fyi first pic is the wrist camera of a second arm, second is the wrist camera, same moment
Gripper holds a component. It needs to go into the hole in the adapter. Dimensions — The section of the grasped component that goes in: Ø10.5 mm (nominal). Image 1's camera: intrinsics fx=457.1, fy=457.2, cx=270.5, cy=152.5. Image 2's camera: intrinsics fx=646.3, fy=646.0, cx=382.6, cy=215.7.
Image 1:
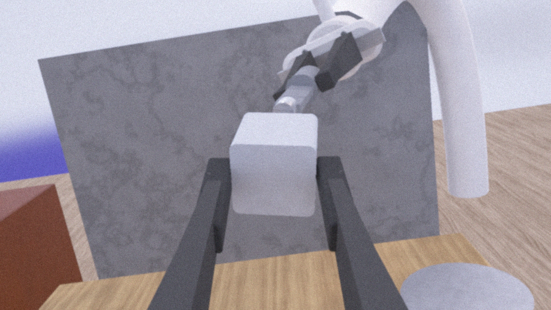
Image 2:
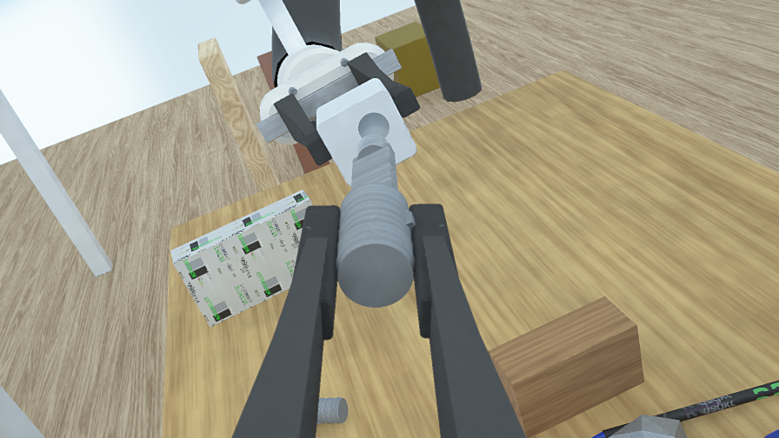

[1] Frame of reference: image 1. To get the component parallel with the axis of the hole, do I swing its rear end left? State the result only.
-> Yes
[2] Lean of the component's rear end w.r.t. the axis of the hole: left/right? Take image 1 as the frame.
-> Right
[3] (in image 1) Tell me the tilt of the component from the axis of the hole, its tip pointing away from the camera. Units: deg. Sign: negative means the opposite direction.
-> -3
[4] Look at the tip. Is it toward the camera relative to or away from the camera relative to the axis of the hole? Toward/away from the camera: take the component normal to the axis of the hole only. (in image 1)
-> Toward
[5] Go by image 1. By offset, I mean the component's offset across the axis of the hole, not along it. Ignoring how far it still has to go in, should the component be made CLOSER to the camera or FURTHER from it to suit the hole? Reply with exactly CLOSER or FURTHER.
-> FURTHER
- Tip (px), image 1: (283, 113)
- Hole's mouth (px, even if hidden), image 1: (270, 138)
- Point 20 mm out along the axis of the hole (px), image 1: (275, 120)
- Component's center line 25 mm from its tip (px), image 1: (293, 100)
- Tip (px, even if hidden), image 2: (373, 148)
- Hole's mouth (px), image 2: (373, 128)
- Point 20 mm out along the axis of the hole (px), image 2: (378, 140)
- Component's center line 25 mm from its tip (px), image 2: (374, 179)
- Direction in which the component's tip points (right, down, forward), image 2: [-0.02, -0.46, 0.89]
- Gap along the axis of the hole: 28.5 mm
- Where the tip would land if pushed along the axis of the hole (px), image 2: (366, 130)
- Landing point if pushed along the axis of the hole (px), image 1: (277, 138)
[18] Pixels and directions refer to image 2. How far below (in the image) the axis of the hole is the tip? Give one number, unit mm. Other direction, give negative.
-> +0.9
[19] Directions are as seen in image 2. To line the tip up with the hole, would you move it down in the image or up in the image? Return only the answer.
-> Up
